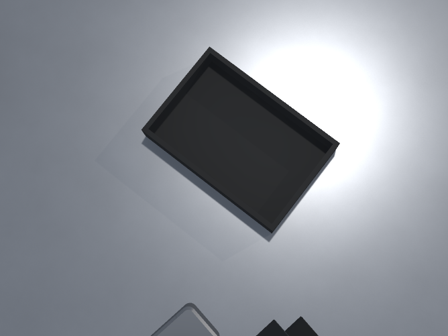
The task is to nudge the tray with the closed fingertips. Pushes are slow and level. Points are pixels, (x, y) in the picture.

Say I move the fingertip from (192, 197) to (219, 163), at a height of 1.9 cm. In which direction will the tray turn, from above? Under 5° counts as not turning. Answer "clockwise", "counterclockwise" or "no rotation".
no rotation
